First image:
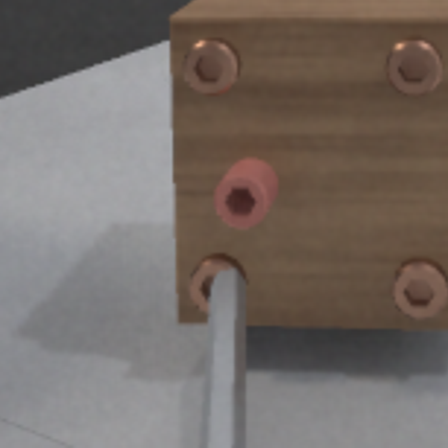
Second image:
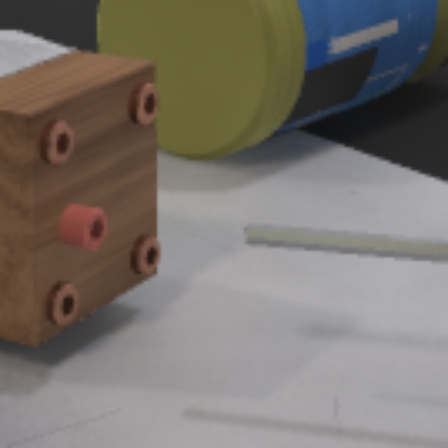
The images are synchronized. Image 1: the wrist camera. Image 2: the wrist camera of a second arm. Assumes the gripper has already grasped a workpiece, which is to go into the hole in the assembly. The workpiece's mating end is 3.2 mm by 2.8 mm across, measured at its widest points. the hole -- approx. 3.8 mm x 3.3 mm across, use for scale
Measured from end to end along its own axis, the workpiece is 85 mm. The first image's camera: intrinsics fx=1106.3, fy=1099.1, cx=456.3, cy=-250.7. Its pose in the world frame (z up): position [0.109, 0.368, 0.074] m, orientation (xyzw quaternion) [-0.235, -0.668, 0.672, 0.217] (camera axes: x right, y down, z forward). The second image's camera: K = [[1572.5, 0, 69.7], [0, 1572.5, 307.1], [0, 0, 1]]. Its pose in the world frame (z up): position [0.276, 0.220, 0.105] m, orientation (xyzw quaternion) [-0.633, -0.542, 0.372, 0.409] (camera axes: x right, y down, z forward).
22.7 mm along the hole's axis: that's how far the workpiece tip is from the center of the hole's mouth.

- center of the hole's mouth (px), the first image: (240, 202)
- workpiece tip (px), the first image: (228, 283)
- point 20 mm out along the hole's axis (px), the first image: (179, 288)
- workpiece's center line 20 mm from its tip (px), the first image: (223, 410)
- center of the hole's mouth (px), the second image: (97, 230)
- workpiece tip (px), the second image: (247, 233)
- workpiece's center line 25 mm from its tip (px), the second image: (420, 249)
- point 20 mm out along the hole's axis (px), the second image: (211, 254)
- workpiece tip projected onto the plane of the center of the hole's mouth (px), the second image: (117, 207)
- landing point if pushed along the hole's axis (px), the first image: (288, 186)

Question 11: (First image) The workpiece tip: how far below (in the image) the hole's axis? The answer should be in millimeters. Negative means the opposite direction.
-2.0

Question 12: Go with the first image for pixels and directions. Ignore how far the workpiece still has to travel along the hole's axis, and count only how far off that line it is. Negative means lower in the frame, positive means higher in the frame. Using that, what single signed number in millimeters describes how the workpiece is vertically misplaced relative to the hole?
+2.0 mm

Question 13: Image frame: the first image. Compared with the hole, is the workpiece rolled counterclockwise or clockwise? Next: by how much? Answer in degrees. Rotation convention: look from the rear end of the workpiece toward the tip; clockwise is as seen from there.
counterclockwise, 3.0°

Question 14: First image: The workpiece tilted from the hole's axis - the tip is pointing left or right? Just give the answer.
left

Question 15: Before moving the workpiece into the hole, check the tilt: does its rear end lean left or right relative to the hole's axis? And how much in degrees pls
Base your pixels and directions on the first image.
right, 16.1°

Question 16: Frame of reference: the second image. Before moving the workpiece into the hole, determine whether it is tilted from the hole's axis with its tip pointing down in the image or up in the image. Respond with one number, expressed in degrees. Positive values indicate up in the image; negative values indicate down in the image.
-6.1

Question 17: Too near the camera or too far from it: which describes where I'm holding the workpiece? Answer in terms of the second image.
Too far from it.

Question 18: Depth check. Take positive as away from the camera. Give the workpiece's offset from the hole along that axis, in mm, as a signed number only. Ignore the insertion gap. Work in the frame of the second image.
+4.4

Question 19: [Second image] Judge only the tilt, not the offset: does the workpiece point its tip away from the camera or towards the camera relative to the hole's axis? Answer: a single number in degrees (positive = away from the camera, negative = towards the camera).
-14.9

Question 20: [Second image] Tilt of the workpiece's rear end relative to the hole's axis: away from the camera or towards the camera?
away
